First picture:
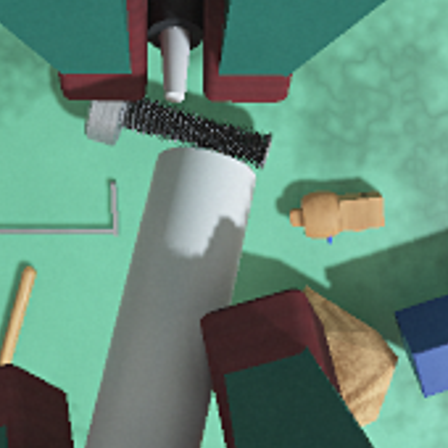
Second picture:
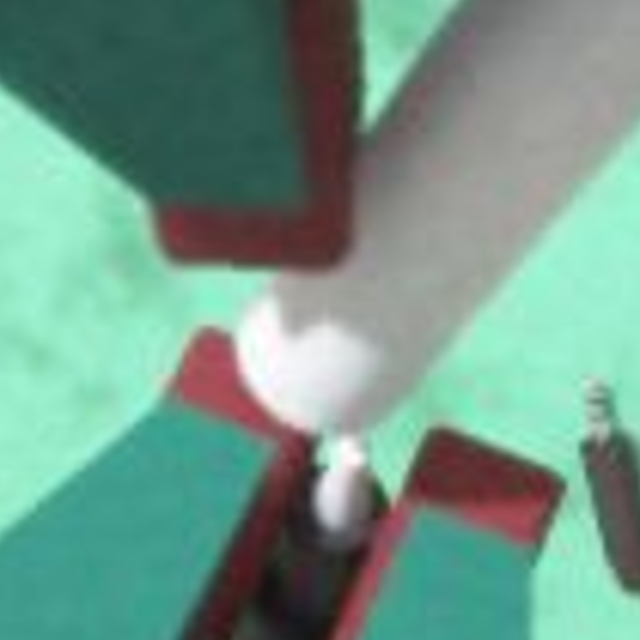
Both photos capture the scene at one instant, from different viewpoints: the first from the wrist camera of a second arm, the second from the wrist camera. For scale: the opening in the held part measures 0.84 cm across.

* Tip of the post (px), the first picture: (174, 97)
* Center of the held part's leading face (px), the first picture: (206, 168)
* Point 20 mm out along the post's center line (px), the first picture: (173, 262)
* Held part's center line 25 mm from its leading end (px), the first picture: (155, 391)
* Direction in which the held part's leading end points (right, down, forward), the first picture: [0.19, -0.85, 0.49]
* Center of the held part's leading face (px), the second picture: (323, 357)
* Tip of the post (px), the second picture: (355, 450)
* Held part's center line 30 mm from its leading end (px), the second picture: (523, 94)
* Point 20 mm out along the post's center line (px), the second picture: (395, 299)
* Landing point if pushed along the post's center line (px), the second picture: (310, 418)
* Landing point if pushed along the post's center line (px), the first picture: (205, 101)
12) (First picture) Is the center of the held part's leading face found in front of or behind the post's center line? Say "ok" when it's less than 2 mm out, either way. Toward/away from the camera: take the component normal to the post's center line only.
ok
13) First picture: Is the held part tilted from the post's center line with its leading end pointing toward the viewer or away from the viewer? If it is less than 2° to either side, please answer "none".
Toward
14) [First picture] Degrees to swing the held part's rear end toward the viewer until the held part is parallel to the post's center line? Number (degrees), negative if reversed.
4.8
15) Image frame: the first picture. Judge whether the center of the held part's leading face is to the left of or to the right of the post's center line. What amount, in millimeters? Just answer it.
Right, 3.6 mm
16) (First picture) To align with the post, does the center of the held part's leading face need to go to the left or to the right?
Left
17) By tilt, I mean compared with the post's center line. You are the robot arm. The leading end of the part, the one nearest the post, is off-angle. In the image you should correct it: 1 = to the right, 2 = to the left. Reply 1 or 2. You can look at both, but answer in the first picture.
2
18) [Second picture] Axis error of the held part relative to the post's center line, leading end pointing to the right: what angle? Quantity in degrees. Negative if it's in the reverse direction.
-13.3
